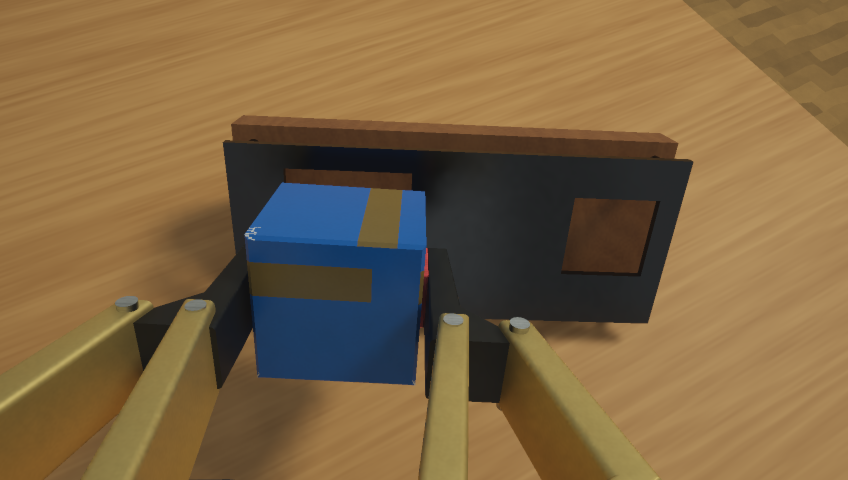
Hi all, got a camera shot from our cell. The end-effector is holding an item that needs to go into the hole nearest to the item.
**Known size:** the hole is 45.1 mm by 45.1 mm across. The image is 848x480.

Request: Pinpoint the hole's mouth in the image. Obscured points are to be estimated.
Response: x=348, y=229

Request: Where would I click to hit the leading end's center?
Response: x=353, y=249

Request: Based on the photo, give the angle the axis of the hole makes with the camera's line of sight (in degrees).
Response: 25

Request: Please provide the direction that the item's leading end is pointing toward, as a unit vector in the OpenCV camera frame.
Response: [0.00, -0.43, 0.90]

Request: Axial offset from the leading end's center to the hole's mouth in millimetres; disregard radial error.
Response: 22.7 mm

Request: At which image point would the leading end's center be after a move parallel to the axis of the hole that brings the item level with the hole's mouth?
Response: x=359, y=221

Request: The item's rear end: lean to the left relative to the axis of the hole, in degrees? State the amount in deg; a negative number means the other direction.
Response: 1

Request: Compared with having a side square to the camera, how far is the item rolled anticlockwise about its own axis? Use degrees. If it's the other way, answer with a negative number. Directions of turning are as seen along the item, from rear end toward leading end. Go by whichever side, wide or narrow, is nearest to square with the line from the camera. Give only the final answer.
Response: 12

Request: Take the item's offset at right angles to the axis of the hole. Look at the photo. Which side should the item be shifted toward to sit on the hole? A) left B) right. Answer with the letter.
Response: A

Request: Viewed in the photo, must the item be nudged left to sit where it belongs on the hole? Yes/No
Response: Yes

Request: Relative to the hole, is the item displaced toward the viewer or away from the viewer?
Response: Toward the viewer

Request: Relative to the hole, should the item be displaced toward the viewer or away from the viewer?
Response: Away from the viewer

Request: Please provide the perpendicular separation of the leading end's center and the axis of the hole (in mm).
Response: 5.1
